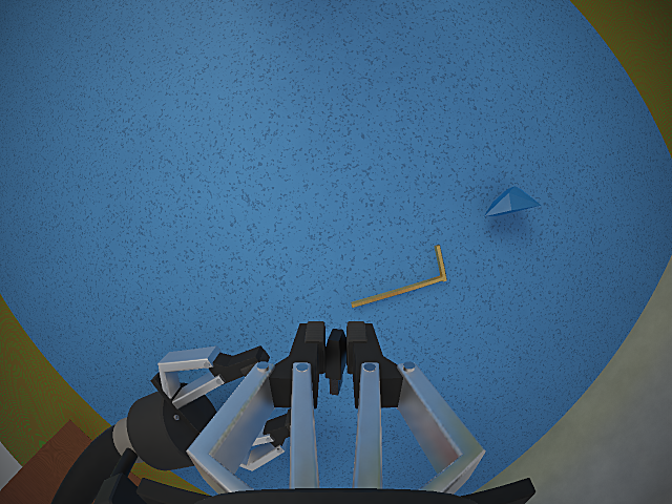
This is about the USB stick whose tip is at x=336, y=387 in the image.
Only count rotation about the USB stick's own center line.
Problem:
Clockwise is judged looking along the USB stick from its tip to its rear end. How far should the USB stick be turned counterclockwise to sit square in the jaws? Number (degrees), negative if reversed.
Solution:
-13
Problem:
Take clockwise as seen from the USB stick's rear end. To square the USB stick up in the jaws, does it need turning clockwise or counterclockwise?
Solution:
Counterclockwise
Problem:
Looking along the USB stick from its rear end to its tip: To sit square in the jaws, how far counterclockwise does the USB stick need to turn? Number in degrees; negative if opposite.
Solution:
13
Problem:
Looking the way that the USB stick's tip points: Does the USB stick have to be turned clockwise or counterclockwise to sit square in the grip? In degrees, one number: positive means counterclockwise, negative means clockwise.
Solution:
13
